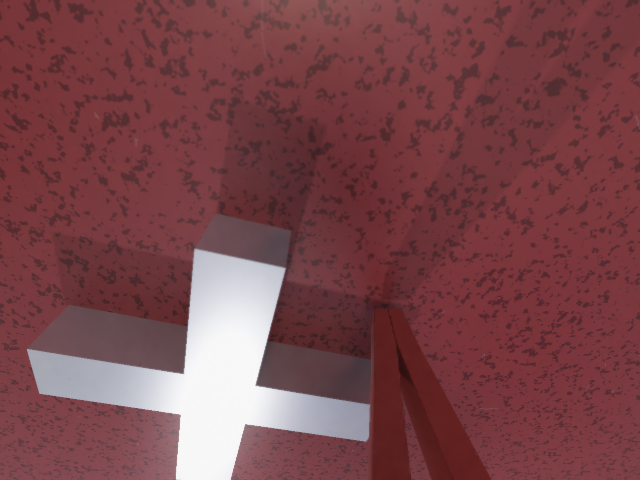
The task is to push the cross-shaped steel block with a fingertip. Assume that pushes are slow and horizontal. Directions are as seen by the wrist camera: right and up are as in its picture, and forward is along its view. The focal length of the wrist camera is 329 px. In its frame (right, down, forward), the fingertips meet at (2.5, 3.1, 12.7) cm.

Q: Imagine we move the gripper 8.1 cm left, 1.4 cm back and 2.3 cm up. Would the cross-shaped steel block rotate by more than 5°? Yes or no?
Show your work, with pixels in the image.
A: The push goes from (385, 320) to (158, 263).
In the image, it goes mostly left.
The center of mass is at (223, 376). Projected to the push's height, it's at (226, 367).
The push's line passes above the center of mass.
Pushing left, above the center of mass, turns it counterclockwise.
Answer: Yes
